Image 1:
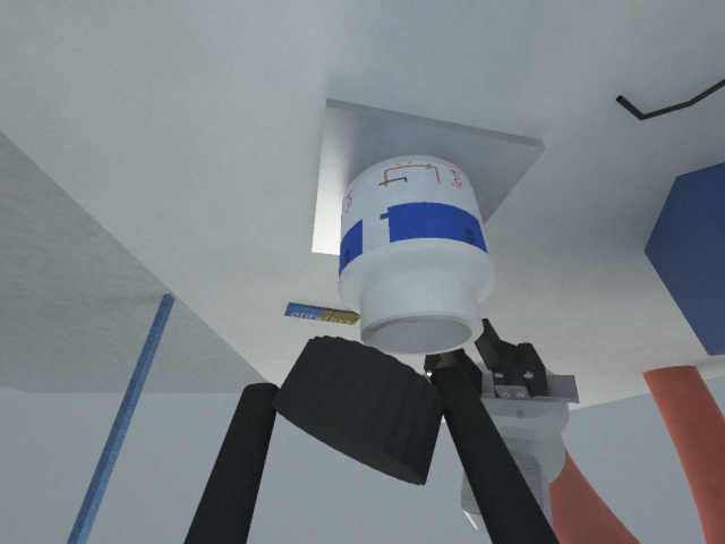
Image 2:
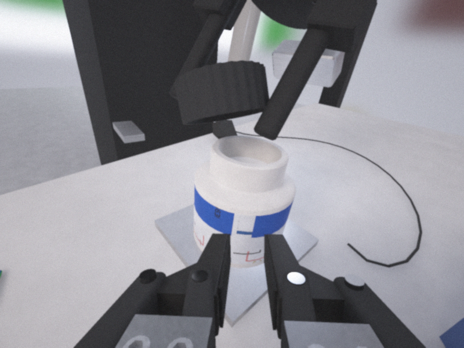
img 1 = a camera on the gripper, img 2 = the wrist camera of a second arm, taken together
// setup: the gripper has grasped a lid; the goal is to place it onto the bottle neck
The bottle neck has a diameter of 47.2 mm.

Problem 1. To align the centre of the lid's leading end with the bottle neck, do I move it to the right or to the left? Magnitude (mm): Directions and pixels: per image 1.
19.6 mm right
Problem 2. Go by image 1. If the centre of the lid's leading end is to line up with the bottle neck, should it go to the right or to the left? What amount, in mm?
19.6 mm right
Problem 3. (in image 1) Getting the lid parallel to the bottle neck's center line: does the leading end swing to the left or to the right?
Left
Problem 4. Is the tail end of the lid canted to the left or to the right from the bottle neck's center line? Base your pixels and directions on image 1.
Left
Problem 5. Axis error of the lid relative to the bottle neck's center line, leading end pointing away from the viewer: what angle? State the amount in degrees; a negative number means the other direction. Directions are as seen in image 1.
9
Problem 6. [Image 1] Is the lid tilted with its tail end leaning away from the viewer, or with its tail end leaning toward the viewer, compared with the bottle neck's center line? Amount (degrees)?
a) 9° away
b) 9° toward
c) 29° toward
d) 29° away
b
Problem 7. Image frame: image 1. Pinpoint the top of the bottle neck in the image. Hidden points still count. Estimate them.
[420, 338]
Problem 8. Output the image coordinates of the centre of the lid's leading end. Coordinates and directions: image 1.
[371, 378]
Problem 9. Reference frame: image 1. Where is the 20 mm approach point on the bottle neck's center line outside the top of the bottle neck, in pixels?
[426, 392]
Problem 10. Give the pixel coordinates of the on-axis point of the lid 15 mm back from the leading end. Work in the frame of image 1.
[354, 419]
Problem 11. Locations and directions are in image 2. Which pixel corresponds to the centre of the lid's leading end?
[226, 117]
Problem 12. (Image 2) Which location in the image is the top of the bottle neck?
[250, 149]
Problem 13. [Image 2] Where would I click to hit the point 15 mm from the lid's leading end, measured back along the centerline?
[222, 91]
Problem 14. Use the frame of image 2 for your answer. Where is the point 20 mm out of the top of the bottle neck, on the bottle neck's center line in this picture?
[255, 116]
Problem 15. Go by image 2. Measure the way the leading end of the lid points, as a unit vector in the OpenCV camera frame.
[0.17, 0.97, 0.19]
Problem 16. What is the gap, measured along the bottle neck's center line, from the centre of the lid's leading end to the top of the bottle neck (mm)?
14.7
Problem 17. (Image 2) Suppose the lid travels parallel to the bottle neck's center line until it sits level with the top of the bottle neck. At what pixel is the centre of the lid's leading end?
[224, 139]
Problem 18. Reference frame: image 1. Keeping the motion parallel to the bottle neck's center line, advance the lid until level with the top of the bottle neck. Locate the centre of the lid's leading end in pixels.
[370, 339]
